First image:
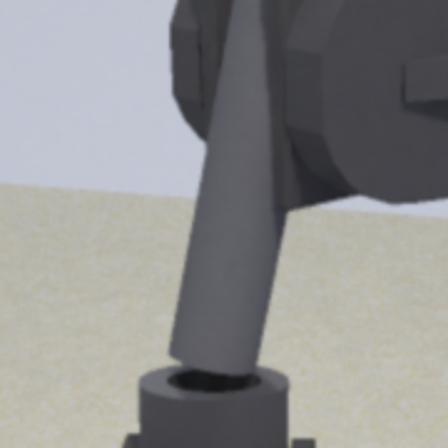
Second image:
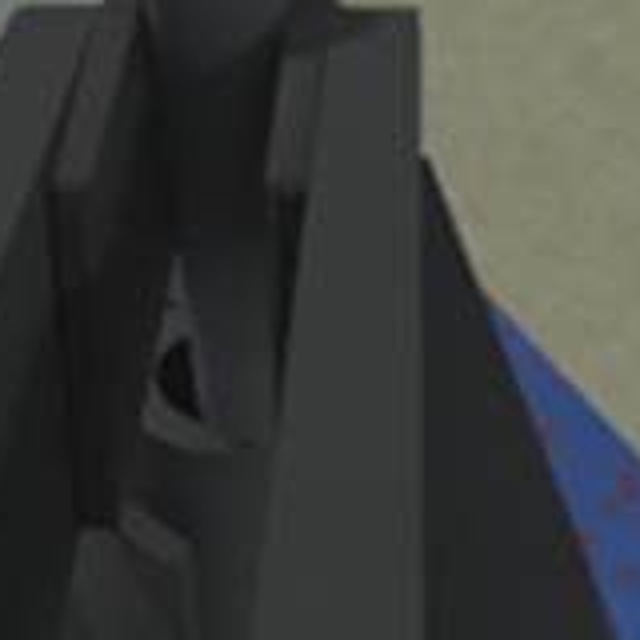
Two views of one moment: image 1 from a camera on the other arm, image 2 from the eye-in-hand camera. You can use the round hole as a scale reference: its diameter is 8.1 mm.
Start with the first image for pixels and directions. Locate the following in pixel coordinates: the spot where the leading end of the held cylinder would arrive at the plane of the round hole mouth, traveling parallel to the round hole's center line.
(212, 370)
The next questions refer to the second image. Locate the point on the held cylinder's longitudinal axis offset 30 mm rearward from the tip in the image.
(226, 68)
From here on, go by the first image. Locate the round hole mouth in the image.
(214, 380)
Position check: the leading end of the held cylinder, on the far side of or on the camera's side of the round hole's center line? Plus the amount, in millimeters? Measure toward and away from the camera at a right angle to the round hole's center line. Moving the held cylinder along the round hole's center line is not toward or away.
Far side, 3.4 mm
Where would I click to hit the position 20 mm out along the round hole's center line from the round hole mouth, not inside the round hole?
(214, 142)
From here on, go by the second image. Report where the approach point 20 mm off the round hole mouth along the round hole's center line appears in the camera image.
(232, 138)
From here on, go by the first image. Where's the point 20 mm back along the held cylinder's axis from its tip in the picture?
(256, 134)
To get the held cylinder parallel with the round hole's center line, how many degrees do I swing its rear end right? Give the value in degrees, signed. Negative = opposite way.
-10.7
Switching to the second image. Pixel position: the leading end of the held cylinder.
(259, 389)
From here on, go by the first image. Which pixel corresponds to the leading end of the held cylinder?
(212, 360)
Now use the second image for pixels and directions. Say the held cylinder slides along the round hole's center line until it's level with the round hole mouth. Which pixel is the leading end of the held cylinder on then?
(258, 399)
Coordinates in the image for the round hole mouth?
(216, 374)
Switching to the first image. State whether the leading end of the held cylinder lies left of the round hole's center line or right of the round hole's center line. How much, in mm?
Left, 0.2 mm
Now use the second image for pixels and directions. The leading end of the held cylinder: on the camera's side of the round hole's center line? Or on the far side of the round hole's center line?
Camera's side
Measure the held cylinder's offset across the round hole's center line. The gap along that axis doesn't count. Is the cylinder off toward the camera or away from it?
toward
